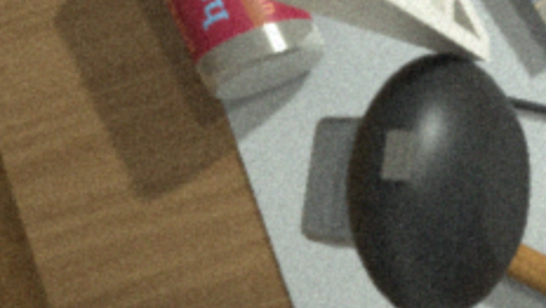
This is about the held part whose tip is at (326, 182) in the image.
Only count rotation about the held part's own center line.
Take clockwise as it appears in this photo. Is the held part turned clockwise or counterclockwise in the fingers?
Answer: Clockwise
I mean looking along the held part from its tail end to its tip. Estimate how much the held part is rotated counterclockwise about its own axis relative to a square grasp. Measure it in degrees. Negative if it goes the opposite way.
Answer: -11
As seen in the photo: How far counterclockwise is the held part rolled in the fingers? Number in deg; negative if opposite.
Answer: -11
